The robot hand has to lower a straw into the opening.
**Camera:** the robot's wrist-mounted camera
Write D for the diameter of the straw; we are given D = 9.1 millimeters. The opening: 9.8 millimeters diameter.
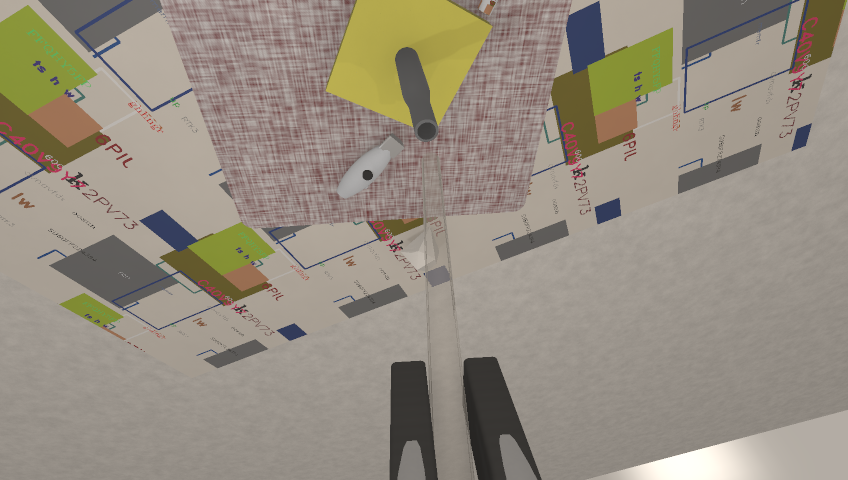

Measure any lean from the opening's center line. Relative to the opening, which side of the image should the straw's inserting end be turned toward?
Left

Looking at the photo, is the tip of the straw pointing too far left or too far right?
It's pointing too far right.

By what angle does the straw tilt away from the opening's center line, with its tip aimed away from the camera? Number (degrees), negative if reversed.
+5

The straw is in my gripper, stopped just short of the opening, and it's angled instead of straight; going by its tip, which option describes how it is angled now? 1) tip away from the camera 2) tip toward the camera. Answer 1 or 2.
1

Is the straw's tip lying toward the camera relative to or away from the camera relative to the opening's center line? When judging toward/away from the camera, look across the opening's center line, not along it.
Away

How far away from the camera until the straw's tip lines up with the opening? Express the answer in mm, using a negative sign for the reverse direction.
-7.4

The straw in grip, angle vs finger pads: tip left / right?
Right
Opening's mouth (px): x=426, y=131
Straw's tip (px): x=430, y=160
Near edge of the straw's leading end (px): x=428, y=152
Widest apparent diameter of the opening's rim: 19 px
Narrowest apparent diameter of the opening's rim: 17 px
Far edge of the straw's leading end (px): x=432, y=168
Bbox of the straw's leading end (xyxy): [421, 152, 439, 168]
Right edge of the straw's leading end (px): x=439, y=158
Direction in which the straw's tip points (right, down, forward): [-0.02, -0.62, 0.79]
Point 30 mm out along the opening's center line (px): x=435, y=161
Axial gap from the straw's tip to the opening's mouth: 16.6 mm
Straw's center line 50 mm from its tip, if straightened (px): x=447, y=224
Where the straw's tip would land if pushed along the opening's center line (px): x=426, y=144
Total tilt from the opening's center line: 7°
